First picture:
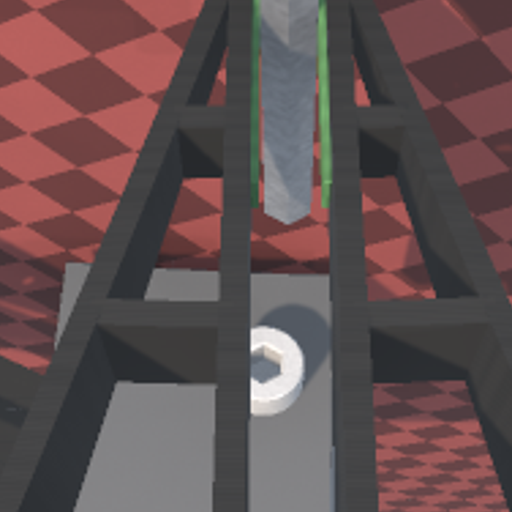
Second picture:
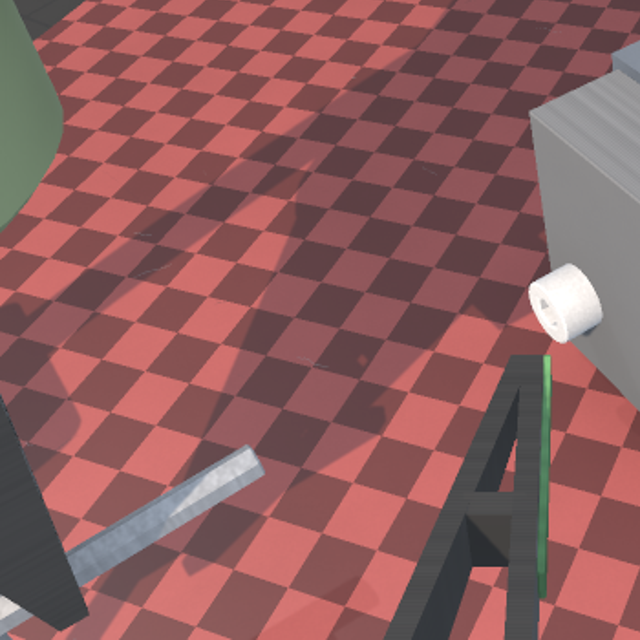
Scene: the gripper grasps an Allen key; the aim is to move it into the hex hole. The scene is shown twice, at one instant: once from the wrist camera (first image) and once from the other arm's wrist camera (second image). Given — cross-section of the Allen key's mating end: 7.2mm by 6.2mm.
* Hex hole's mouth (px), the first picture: (263, 362)
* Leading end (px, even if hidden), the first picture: (287, 203)
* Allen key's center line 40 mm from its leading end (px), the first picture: (288, 22)
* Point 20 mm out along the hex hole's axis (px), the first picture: (262, 323)
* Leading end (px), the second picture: (257, 458)
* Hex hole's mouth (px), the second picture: (546, 313)
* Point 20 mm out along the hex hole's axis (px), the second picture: (469, 357)
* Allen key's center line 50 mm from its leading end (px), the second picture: (8, 608)
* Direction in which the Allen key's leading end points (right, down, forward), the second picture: [0.80, -0.46, 0.37]
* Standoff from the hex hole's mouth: 67 mm
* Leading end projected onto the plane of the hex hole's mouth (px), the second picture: (537, 302)
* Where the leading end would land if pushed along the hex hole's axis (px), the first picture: (283, 365)
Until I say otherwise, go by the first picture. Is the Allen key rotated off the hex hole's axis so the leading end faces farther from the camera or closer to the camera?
Closer
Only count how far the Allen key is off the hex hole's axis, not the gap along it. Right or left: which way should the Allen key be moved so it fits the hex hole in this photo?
left
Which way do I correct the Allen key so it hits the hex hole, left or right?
left
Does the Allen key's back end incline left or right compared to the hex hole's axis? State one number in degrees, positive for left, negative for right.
0
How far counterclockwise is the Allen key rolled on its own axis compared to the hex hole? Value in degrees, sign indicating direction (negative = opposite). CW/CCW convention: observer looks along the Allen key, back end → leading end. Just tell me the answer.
+2
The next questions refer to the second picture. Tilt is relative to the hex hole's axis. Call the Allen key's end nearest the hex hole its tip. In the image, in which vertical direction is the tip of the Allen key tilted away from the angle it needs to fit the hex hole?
Up
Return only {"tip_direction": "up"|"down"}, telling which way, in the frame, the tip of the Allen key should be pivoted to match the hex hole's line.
{"tip_direction": "down"}
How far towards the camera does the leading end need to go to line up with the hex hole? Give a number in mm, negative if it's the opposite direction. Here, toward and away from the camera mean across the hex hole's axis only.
+2
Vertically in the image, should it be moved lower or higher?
Lower
